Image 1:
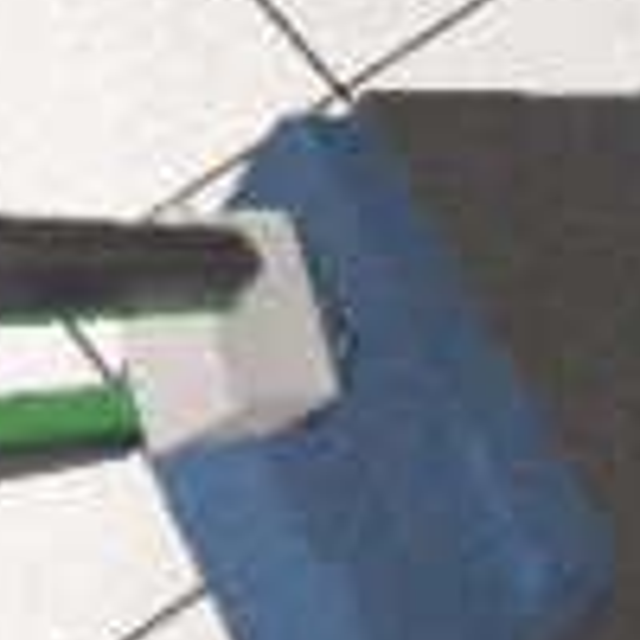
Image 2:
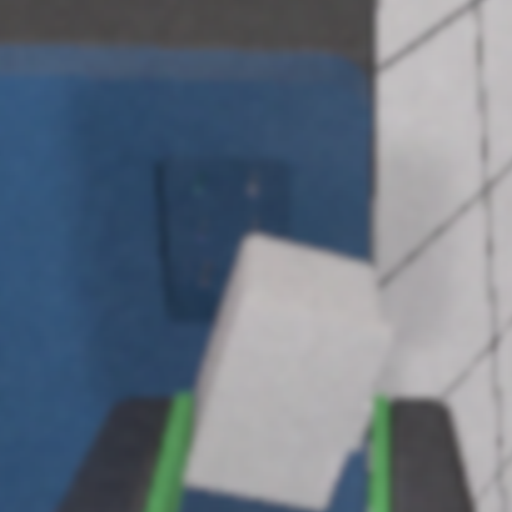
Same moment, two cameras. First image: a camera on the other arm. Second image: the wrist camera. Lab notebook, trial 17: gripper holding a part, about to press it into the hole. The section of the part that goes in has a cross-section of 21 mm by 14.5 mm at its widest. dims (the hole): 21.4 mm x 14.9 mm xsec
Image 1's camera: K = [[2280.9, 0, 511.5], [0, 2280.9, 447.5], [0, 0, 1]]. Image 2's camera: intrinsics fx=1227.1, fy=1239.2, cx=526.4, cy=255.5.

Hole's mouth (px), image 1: [299, 322]
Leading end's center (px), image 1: [275, 324]
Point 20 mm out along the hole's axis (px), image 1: [149, 333]
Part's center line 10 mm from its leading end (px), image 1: [201, 328]
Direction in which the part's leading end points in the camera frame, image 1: [0.70, -0.08, 0.71]
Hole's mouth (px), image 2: [226, 243]
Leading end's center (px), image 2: [285, 329]
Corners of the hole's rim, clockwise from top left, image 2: [152, 156], [290, 158], [293, 324], [165, 324]
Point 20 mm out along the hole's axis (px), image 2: [205, 338]
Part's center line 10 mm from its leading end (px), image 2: [285, 382]
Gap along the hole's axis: 9.8 mm
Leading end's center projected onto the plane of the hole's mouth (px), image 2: [290, 284]
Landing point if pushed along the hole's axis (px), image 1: [347, 319]
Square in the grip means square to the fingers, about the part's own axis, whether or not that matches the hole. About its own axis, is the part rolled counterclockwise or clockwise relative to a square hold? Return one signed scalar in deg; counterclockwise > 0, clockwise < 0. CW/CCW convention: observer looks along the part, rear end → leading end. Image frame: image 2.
-18
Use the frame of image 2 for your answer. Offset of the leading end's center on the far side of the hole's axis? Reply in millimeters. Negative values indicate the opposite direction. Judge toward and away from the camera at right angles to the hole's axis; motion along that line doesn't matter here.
3.9
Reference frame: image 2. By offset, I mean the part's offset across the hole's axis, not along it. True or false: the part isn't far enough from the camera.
False
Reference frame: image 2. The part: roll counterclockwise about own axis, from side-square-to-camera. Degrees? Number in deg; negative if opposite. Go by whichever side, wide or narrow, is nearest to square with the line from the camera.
-16
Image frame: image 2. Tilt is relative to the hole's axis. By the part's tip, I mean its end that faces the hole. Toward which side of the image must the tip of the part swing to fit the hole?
Right
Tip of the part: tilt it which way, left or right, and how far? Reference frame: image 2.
3° to the right
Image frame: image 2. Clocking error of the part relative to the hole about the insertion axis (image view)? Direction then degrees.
CW 18 deg
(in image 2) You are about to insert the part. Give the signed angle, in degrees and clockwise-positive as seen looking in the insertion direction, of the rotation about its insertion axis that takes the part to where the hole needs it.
-18°
